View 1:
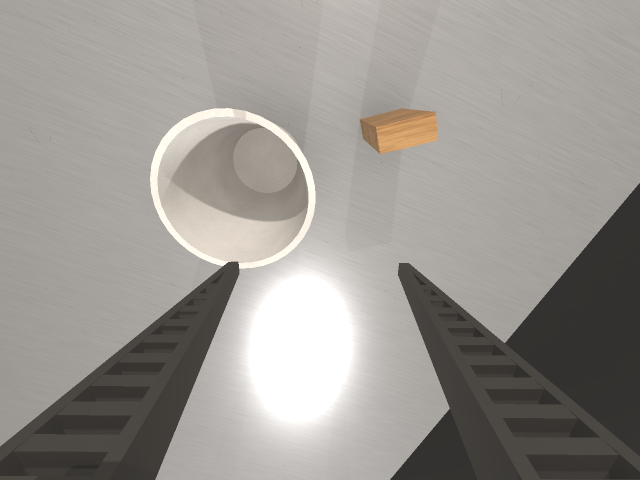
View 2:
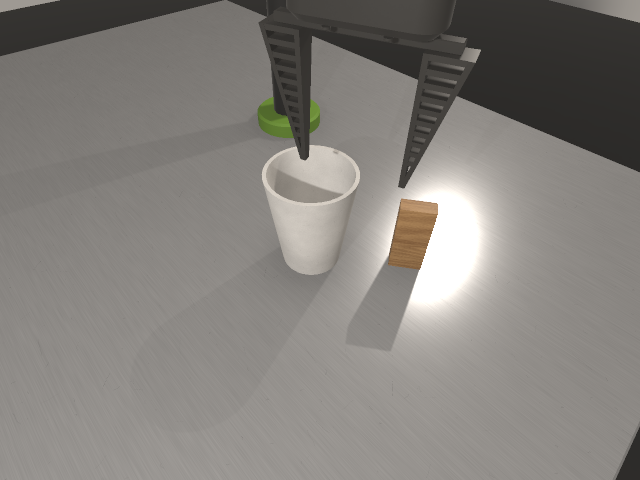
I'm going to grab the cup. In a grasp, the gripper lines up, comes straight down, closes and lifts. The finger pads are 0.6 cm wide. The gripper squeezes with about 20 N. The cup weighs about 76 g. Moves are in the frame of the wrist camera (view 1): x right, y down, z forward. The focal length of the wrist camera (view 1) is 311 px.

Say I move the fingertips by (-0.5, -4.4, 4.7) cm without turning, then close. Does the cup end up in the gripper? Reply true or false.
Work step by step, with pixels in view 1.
Open fingertips: (250, 185) and (369, 186)
Their height above the table: 7.3 cm
Way in: clear.
The fingers overlap it by 2.9 cm from their tips.
Width at the pads: 0.6 cm
Once gripped, the pads press on it about 5° from head-on.
Weight: about 76 g
Center of mass: (254, 173), 3.8 cm horizontally from the middle of where it's gripped
The pads can hold that.
Answer: true

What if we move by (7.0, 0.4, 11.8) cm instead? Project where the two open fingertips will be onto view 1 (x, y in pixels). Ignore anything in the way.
(362, 259) and (448, 260)

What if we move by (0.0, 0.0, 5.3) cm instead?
(261, 259) and (376, 260)
